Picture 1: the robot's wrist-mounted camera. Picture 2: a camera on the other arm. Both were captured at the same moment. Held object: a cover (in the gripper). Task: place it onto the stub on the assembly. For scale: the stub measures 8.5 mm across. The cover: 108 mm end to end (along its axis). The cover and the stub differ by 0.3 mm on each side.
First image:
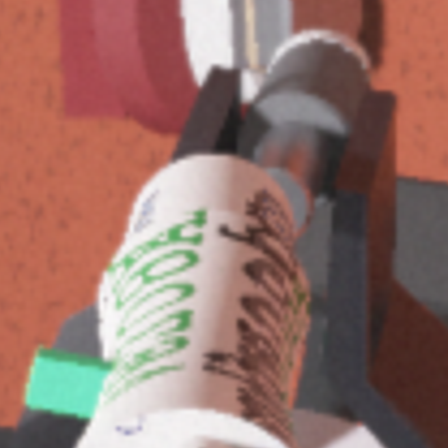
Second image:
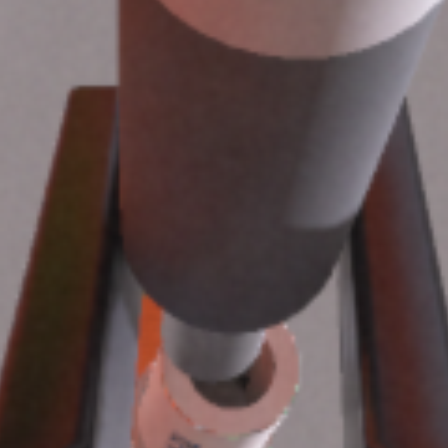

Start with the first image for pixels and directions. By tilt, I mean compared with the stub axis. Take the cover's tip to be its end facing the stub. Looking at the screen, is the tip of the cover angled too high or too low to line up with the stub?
Too high
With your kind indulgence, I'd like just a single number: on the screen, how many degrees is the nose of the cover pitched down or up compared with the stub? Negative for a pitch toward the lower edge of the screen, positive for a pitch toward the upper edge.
+3°
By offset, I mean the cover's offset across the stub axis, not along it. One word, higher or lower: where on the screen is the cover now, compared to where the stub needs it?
higher
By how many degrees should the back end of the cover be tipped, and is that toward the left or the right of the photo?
5°, toward the left.
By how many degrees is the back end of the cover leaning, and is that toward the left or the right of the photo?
5°, toward the right.
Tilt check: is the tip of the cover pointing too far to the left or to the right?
left
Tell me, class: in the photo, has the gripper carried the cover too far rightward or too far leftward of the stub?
It has carried it too far leftward.
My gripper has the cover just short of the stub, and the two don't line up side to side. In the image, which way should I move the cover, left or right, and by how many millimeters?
Right, 2.6 mm
